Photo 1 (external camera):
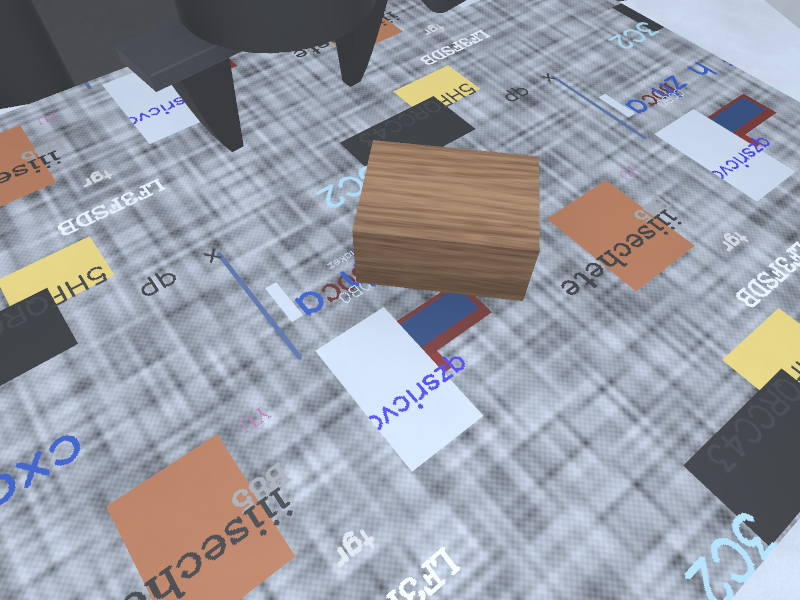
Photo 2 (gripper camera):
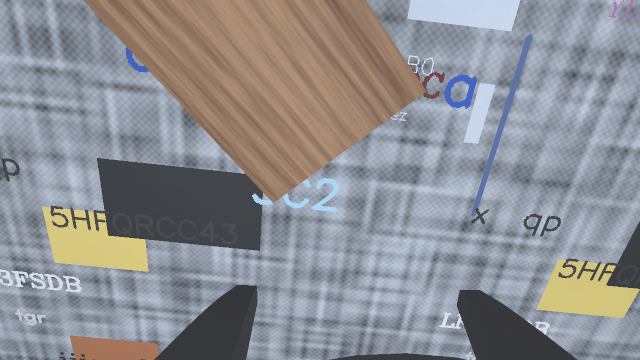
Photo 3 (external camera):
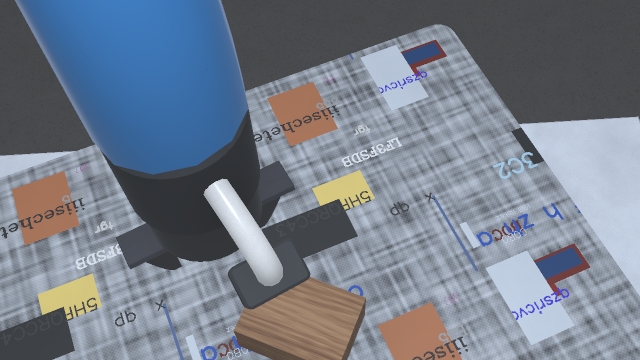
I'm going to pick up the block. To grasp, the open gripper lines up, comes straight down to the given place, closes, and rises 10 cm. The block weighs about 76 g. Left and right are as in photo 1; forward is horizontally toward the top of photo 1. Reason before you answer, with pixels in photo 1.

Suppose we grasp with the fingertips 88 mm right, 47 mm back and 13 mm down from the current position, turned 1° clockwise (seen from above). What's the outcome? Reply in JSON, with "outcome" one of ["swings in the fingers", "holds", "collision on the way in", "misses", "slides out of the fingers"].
Open fingertips: (468, 261) and (563, 189)
Their height above the table: 36 mm
Way in: clear.
Between the pads: nothing. They close 3 mm short of it.
Answer: {"outcome": "misses"}
